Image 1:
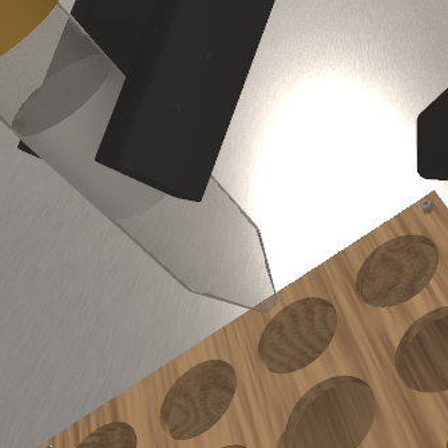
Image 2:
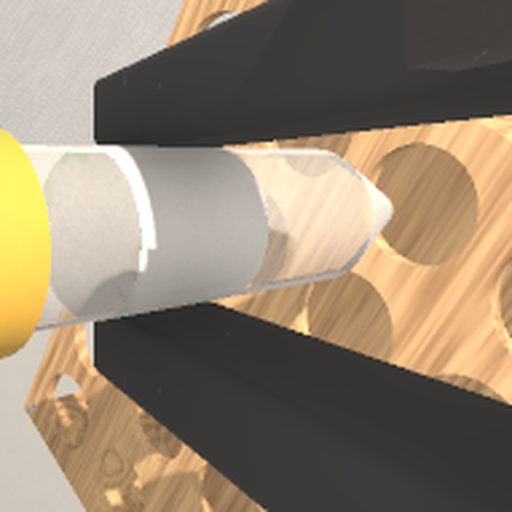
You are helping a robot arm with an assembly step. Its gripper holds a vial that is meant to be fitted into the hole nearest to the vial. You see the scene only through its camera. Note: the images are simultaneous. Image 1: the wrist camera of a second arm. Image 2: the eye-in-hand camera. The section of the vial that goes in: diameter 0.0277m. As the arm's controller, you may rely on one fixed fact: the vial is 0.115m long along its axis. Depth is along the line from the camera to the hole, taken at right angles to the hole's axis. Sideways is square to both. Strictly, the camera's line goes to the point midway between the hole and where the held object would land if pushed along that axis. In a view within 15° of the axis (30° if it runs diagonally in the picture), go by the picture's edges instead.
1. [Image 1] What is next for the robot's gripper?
It's lined up and straight, so push it straight in.
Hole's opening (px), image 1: (297, 334)
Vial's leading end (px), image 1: (268, 304)
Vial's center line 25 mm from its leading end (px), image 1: (220, 255)
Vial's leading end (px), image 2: (379, 209)
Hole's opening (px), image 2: (417, 205)
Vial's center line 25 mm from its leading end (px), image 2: (314, 214)
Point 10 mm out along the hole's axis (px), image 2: (395, 207)
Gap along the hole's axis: 17.5 mm
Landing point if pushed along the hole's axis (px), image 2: (418, 206)
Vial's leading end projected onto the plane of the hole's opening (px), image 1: (297, 333)
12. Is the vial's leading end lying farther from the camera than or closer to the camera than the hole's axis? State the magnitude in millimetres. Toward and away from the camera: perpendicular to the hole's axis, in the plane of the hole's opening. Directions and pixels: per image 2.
0.2 mm closer
